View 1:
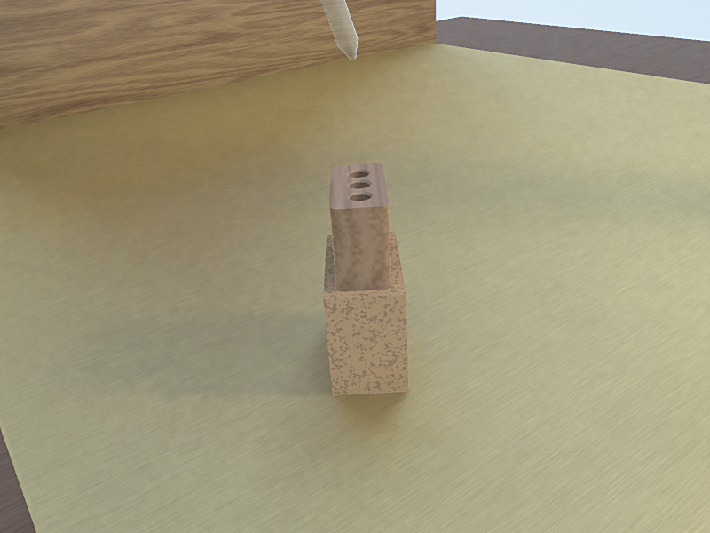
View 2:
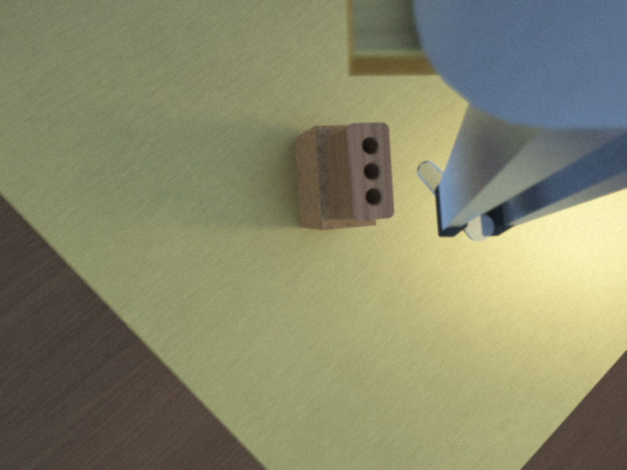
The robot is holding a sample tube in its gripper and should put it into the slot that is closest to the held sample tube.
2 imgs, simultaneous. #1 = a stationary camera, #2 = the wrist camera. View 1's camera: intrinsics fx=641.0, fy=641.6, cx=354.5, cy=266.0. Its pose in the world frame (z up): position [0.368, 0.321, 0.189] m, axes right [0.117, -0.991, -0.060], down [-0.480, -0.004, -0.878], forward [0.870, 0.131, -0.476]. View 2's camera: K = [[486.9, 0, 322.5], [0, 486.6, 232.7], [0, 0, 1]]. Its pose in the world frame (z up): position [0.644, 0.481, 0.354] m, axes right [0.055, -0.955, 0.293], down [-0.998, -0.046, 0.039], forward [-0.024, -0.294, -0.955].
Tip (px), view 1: (353, 58)
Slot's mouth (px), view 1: (359, 184)
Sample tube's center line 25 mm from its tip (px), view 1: (336, 9)
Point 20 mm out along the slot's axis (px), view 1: (357, 146)
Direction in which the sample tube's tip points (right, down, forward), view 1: [0.30, 0.63, 0.72]
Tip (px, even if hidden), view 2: (422, 165)
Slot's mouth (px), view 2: (372, 171)
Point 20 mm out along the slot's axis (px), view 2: (385, 168)
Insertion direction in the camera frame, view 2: [-0.29, -0.04, 0.96]
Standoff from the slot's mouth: 63.4 mm
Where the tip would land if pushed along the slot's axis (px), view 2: (373, 175)
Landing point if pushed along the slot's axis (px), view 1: (361, 185)

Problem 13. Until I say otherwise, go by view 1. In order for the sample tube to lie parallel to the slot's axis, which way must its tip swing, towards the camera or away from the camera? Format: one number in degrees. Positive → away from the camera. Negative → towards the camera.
-20

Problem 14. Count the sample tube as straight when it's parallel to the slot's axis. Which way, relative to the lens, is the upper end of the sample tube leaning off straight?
Toward the lens

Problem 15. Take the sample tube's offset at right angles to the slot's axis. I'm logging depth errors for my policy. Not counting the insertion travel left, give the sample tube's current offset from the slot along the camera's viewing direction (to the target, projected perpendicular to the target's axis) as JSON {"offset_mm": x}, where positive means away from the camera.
{"offset_mm": -2.6}

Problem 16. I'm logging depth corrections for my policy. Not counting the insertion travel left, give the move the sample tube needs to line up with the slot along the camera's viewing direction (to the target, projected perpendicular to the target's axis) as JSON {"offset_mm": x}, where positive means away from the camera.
{"offset_mm": 2.6}
